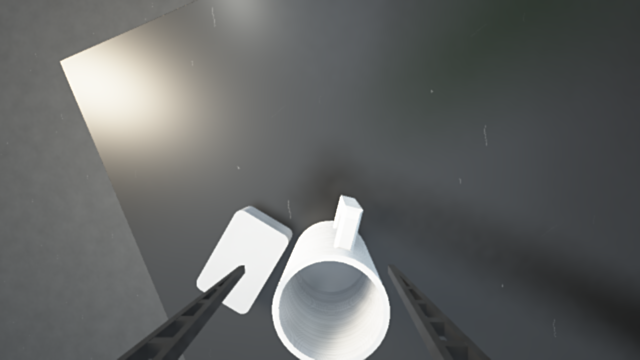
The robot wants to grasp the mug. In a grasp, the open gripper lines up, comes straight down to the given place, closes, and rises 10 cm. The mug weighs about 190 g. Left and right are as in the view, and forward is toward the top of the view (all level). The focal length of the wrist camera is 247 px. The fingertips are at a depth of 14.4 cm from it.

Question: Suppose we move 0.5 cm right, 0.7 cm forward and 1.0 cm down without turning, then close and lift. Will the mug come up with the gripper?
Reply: No

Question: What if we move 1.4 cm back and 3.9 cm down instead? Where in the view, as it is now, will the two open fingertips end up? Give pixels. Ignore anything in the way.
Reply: [263, 265] and [375, 265]

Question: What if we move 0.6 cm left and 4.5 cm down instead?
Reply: [257, 245] and [366, 244]
